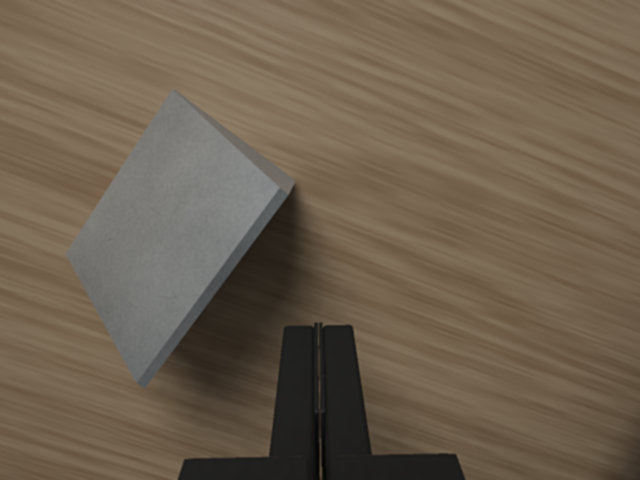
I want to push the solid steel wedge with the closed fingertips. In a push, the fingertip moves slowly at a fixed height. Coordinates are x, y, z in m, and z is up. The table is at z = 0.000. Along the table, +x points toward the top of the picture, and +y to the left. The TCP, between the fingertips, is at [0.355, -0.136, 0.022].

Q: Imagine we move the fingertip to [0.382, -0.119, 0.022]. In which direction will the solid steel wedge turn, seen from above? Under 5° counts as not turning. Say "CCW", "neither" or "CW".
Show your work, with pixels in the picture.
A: The push goes from [318, 352] to [231, 225].
In the picture, it goes mostly up.
The center of mass is at [186, 236]. Projected to the push's height, it's at [168, 248].
The push's line passes right of the center of mass.
Pushing up, right of the center of mass, turns it counterclockwise.
Answer: CCW

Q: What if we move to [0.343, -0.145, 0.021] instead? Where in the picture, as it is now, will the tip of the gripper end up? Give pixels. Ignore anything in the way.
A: [357, 394]

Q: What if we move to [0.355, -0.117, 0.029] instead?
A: [222, 368]
